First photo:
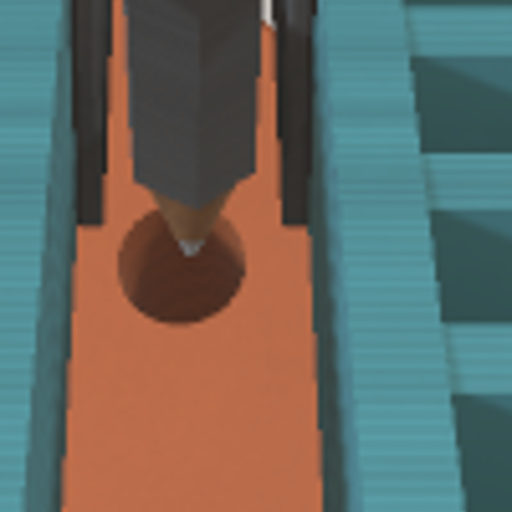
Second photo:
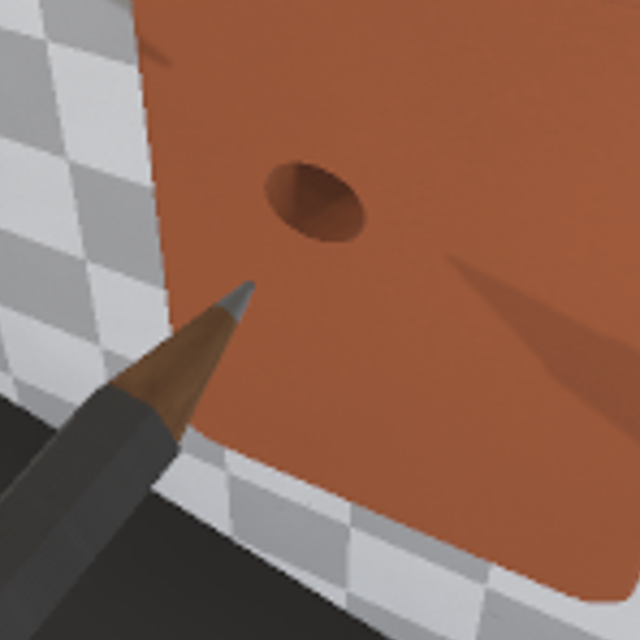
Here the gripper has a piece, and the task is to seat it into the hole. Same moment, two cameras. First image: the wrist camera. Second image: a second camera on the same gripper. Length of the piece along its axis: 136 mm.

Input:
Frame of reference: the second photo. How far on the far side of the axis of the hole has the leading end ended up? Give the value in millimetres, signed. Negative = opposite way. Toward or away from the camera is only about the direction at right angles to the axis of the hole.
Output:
-4.7

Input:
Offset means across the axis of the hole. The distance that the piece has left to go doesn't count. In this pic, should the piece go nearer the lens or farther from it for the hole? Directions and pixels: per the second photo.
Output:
Farther

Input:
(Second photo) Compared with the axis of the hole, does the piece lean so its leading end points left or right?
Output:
Right
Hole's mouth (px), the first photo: (181, 263)
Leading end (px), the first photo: (190, 250)
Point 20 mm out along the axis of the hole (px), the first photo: (155, 153)
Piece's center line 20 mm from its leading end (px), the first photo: (191, 117)
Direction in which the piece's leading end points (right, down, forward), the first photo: [0.00, 0.55, 0.83]
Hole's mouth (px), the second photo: (314, 203)
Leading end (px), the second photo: (250, 284)
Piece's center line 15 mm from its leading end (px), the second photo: (141, 414)
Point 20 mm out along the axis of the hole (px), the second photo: (203, 370)
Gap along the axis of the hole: 13.8 mm
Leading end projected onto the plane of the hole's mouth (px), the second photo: (327, 170)
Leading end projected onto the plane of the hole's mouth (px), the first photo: (206, 321)

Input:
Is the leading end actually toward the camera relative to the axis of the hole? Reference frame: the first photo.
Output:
Yes

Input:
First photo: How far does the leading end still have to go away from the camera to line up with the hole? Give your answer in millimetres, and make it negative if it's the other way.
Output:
4.7
